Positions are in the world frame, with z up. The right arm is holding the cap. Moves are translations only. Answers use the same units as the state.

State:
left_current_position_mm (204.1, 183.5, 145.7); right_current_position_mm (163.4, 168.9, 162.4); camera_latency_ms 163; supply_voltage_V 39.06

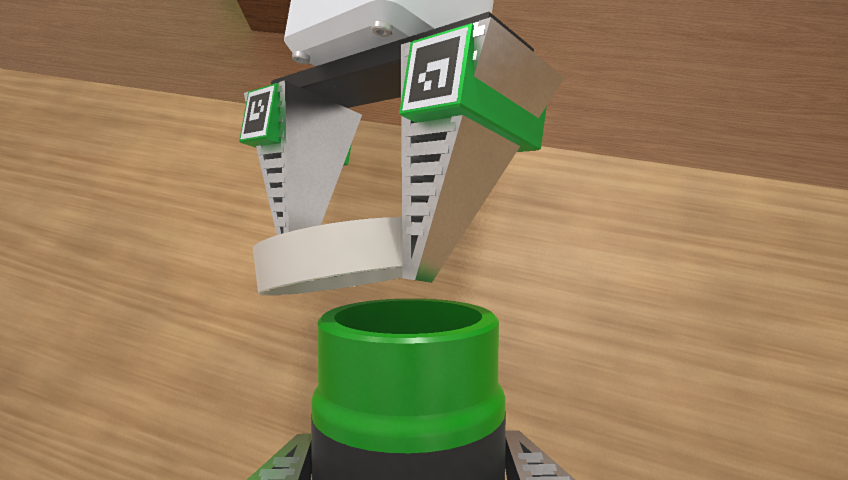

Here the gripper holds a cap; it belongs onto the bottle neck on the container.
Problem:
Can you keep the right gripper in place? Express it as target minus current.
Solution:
(0.0, 0.0, 0.0)
